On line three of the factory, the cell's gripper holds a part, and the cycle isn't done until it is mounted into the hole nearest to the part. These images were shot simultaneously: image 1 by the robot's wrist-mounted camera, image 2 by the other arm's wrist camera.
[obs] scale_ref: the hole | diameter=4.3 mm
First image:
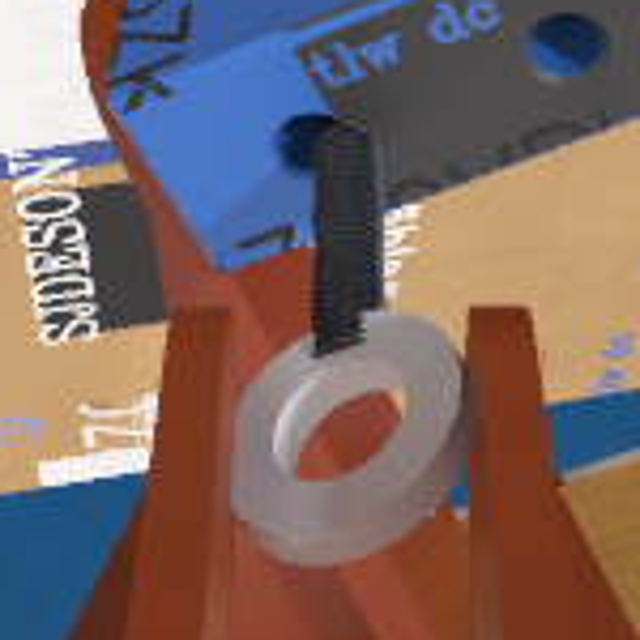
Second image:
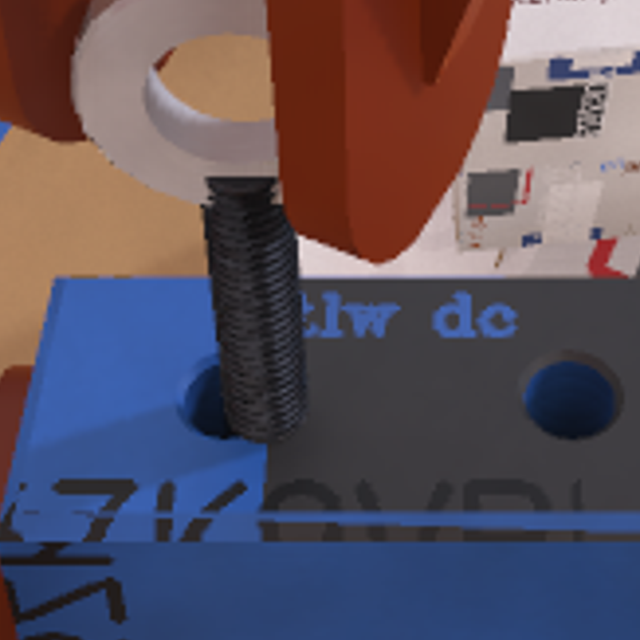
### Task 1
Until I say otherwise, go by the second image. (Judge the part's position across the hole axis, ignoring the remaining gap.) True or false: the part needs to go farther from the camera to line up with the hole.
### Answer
True
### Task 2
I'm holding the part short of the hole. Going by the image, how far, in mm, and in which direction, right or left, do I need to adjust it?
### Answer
1.7 mm, left
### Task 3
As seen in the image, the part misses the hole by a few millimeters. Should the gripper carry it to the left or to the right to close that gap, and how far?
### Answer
To the left, 1.7 mm
